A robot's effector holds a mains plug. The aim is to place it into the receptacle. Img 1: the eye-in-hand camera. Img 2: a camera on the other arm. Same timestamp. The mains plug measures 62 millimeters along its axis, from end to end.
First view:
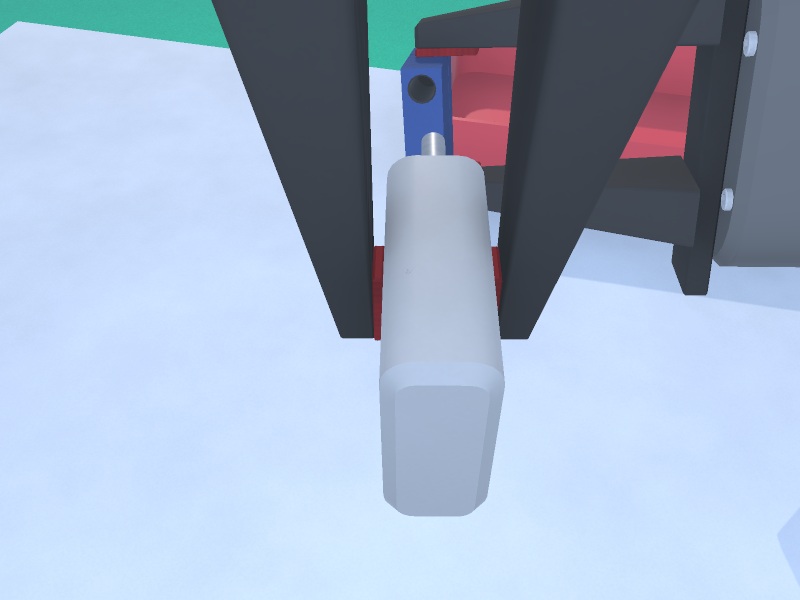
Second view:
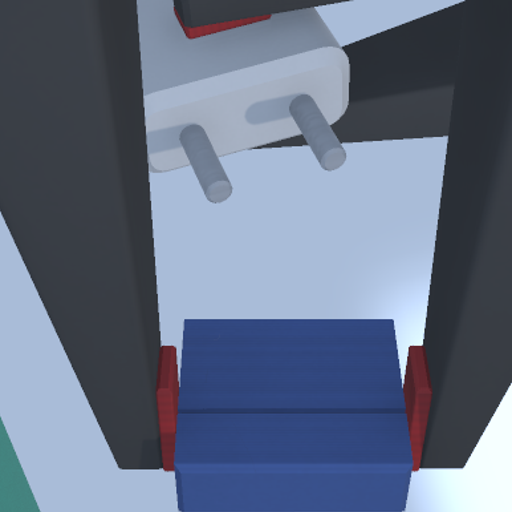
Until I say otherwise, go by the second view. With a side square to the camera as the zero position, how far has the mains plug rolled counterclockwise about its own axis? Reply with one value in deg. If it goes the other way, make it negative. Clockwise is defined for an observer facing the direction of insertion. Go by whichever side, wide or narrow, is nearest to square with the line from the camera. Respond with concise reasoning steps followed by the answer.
Across its tip, its midline runs from [207, 197] to [347, 157]
Square to the camera, that would run from [213, 214] to [343, 140]
So it's rolled about 19° counterclockwise
=> 19
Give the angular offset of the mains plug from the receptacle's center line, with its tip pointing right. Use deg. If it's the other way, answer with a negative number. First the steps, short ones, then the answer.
Tip at [277, 177]
30 mm back along its center line: [219, 68]
If it were straight, that would be at [275, 79]
The difference has a component of 55.1 px left
At about 5.73 px/mm, that's 55.1 / 5.73 = 9.6 mm
Its back end leans asin(9.6 / 30) = 19° that way, so its tip points right
=> 19
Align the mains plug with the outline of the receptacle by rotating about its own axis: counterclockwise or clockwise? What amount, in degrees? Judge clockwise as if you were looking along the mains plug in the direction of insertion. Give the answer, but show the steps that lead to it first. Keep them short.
Across its tip, its midline runs from [207, 197] to [347, 157]
Matched to the receptacle, that would run from [206, 192] to [346, 162]
So it's rolled about 5° clockwise
=> 5° counterclockwise
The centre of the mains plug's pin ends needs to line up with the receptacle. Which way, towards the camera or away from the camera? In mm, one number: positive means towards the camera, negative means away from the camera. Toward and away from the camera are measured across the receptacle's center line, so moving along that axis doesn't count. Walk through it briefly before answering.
The second view: tip at [277, 177], receptacle at [288, 344]
The first view: tip at [431, 181], receptacle at [423, 130]
Let g be the gap along the axis, d the offset away from the second view's camera, and s the offset to the right in the second view
s ≈ -0.8 mm
In the second view it looks 25.9 mm out along the axis: 0.69 g - 0.73 d = 25.9
In the first view it looks 5.1 mm across the axis (right is positive): -0.93 d - 0.37 s = 5.1
Solving: g = 32.1 mm, d = -5.2 mm
=> -5.2
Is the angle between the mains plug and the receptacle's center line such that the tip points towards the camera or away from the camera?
Away
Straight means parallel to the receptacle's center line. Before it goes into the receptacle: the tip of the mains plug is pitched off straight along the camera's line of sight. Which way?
Away from the lens
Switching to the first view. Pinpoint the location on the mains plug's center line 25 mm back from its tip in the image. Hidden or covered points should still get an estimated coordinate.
[434, 272]
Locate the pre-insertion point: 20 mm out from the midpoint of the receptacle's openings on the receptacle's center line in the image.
[413, 157]
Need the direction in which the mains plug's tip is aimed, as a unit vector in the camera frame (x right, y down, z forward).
[0.01, -0.73, 0.68]
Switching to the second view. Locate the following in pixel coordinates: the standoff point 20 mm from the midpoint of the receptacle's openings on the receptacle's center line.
[285, 252]
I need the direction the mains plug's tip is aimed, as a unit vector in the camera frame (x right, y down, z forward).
[0.33, 0.75, -0.57]
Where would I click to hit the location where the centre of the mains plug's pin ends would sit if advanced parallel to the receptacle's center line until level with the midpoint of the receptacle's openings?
[281, 316]
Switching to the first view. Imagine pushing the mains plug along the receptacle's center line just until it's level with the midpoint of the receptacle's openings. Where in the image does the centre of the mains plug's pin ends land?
[445, 134]
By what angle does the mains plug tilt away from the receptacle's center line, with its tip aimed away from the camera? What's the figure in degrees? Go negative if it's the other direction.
-16
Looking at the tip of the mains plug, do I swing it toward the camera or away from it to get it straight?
Away
